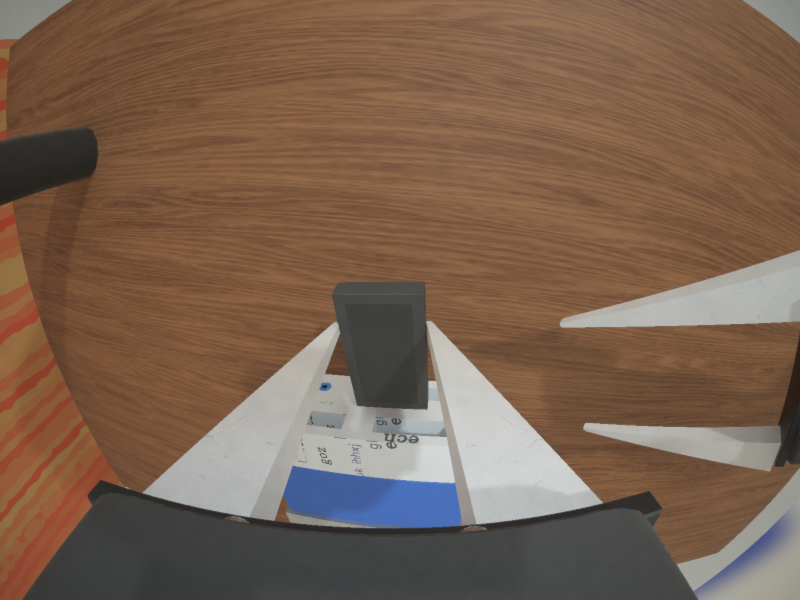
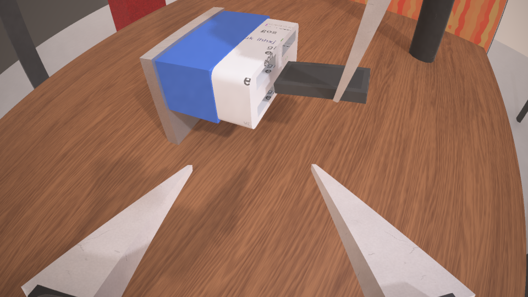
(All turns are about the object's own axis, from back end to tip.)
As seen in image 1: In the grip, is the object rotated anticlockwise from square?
No
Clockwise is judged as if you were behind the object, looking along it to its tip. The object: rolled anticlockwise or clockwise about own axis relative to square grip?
Clockwise
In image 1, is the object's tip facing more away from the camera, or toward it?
Away
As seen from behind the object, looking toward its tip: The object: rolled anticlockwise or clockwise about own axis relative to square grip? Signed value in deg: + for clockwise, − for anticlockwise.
7.4
